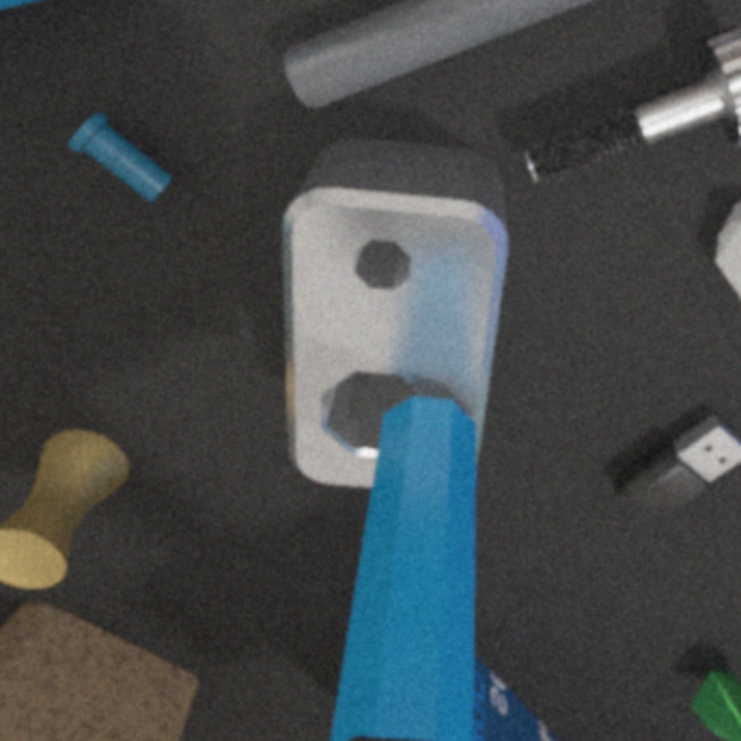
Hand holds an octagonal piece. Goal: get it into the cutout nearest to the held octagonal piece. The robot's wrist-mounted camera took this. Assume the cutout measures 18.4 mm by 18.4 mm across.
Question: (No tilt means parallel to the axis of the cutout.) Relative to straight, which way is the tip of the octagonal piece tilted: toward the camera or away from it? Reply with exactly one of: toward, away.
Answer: toward

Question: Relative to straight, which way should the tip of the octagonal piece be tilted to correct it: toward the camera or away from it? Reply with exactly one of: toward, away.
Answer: away

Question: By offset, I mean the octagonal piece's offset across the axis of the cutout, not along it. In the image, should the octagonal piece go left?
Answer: Yes

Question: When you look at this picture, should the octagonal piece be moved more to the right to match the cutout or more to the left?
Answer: left
